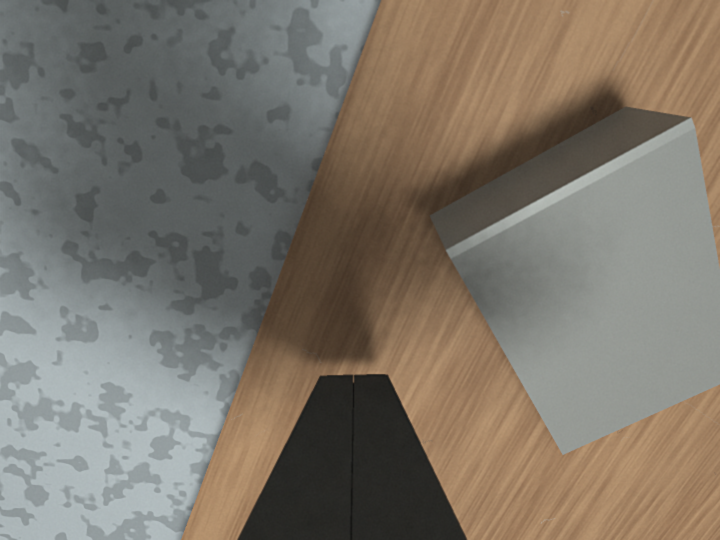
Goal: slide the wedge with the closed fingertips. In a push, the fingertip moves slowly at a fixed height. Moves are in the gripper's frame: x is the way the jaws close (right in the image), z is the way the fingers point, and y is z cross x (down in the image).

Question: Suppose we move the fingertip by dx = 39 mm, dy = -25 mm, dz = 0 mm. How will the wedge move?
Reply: It slides, and turns clockwise by about 15° (seen from above).

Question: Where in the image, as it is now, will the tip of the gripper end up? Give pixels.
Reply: [530, 280]

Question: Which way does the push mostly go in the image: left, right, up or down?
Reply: right

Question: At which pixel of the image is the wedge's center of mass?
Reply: [586, 277]

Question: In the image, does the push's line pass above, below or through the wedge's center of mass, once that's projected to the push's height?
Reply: Above it

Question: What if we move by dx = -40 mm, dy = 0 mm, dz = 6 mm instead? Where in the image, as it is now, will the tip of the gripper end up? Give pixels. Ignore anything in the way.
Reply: [191, 375]

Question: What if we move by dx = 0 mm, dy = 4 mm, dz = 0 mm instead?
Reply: [354, 398]

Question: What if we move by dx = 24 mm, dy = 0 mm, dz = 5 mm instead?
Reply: [454, 372]
